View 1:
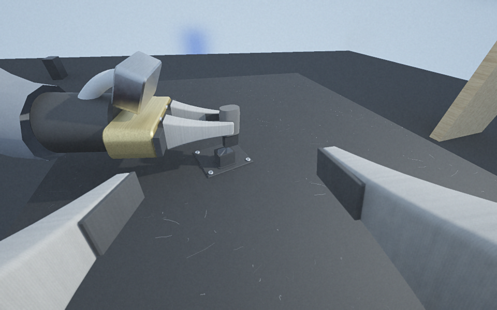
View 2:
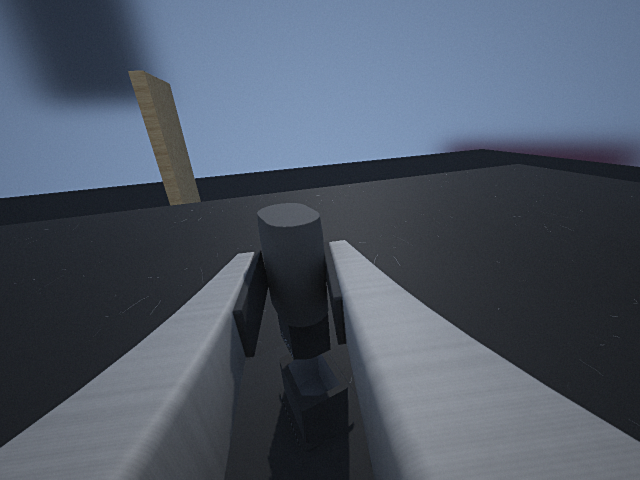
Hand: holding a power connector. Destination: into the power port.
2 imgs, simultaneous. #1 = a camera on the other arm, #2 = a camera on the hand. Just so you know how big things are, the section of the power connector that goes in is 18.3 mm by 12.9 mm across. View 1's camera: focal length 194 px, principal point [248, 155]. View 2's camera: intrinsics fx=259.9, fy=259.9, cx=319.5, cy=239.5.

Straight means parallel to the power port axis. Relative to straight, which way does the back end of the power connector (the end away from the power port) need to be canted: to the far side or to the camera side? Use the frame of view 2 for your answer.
Camera side
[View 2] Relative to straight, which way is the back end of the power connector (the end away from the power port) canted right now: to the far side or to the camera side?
Far side
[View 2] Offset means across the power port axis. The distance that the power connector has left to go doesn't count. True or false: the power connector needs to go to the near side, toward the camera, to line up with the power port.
True
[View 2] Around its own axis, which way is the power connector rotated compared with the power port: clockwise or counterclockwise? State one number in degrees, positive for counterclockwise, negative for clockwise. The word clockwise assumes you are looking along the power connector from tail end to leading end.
1
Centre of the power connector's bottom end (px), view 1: [229, 144]
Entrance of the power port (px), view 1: [224, 150]
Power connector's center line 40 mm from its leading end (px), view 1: [229, 115]
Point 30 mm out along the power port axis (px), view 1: [223, 130]
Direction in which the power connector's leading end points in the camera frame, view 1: [-0.06, 0.80, 0.59]
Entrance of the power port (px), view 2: [311, 371]
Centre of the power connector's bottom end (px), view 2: [303, 340]
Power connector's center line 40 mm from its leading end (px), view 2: [291, 242]
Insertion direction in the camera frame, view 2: [0.06, 0.90, 0.43]
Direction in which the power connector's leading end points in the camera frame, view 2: [0.07, 0.91, 0.40]
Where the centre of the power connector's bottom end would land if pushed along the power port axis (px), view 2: [305, 357]
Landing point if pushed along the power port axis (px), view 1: [229, 149]
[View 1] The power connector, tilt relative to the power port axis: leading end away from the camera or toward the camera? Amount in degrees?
Toward, 1 degree
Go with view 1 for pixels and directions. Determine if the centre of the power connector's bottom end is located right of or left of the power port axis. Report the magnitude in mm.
Right, 7 mm
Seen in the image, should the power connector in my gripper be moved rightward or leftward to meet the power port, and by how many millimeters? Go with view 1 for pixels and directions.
Leftward, 7 mm
